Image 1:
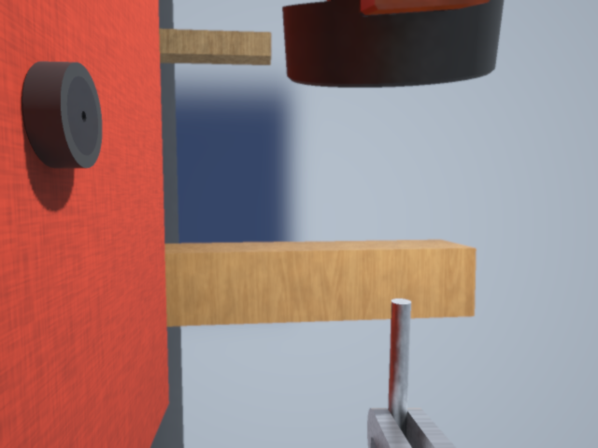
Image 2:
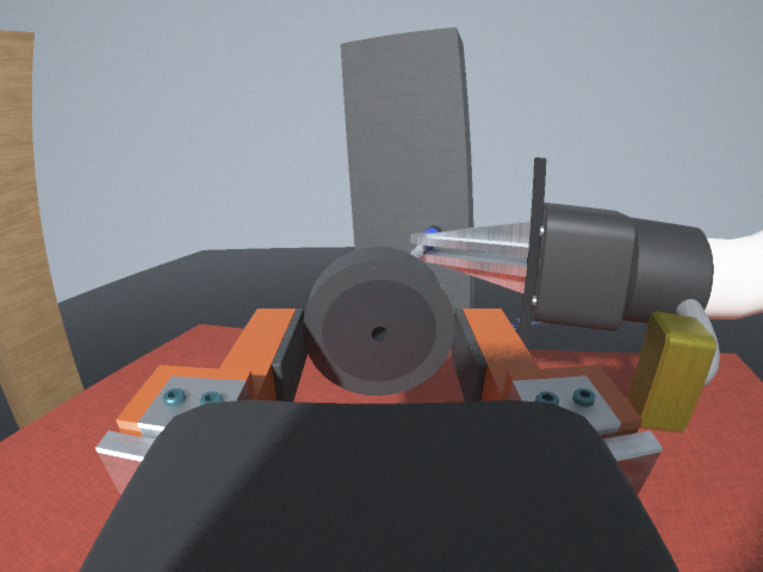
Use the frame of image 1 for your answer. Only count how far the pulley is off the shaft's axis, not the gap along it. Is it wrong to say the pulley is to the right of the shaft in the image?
Yes
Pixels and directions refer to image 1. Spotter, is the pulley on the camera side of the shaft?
Yes
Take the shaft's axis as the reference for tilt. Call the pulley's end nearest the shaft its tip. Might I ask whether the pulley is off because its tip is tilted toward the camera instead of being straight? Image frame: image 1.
No
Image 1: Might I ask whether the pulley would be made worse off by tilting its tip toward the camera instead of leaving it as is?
No
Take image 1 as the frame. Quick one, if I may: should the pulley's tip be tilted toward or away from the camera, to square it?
Toward
